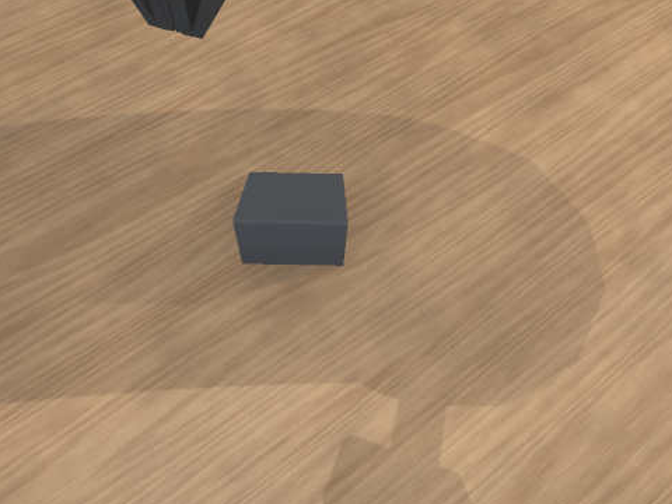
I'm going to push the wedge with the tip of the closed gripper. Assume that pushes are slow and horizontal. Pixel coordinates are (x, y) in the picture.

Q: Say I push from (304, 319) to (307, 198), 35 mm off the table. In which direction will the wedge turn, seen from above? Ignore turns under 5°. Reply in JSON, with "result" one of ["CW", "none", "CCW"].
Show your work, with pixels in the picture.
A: In the picture, it goes mostly up.
The center of mass is at (293, 217). Projected to the push's height, it's at (292, 195).
The push's line passes right of the center of mass.
Pushing up, right of the center of mass, turns it counterclockwise.
Answer: {"result": "CCW"}
